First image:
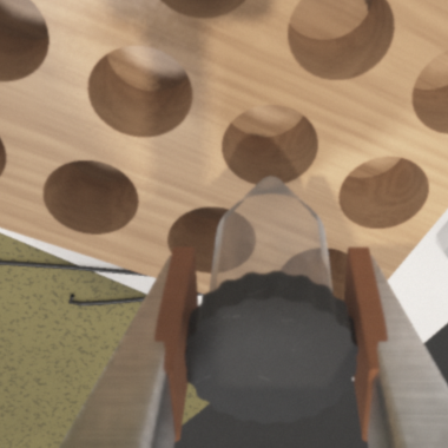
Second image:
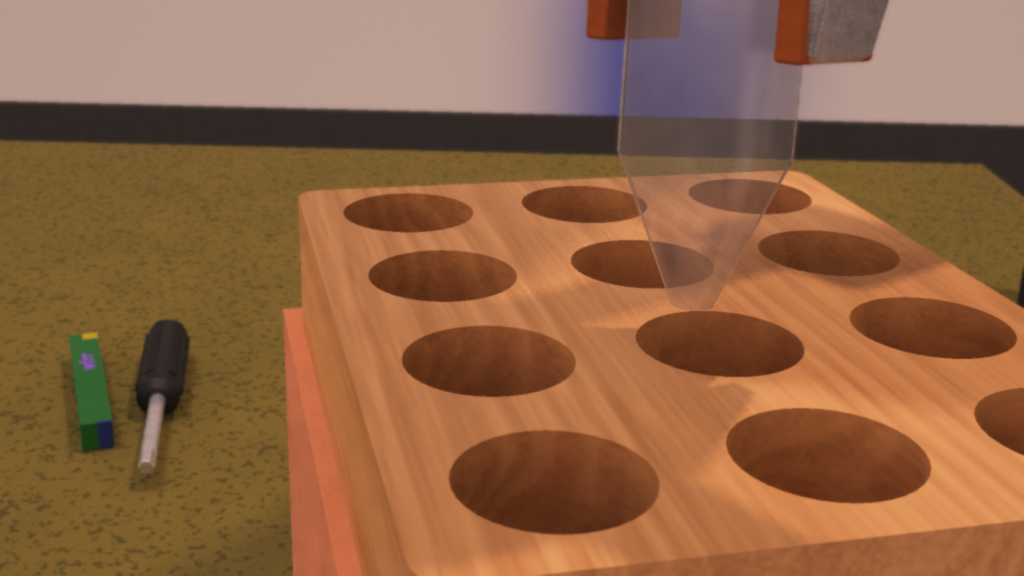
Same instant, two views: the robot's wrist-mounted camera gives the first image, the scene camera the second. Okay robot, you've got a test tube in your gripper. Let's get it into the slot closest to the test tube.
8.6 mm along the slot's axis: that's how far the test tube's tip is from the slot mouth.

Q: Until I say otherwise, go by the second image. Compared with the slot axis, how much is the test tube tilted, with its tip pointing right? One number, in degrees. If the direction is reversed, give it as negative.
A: 0
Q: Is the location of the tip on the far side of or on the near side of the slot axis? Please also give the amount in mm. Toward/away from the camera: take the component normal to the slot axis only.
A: Near side, 6.0 mm
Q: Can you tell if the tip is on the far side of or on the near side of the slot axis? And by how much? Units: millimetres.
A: Near side, 6.0 mm
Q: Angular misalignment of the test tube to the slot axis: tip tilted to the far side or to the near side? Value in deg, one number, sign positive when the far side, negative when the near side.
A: -5
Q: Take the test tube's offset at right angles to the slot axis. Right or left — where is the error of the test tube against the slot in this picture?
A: Left
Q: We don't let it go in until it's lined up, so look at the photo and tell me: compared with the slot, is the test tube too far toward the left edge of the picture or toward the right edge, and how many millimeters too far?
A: Toward the left edge, 5.1 mm
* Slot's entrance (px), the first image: (270, 147)
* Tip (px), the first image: (271, 186)
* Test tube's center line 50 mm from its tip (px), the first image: (271, 313)
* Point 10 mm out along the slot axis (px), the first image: (272, 166)
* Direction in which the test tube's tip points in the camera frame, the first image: [0.00, -0.46, 0.89]
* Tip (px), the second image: (691, 304)
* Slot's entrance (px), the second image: (719, 342)
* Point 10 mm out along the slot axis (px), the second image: (724, 286)
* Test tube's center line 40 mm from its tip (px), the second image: (712, 57)
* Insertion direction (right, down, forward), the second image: [-0.02, 0.94, 0.35]
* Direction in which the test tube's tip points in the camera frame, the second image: [-0.04, 0.96, 0.26]
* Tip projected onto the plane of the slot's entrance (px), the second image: (687, 353)
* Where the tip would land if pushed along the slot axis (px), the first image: (269, 169)
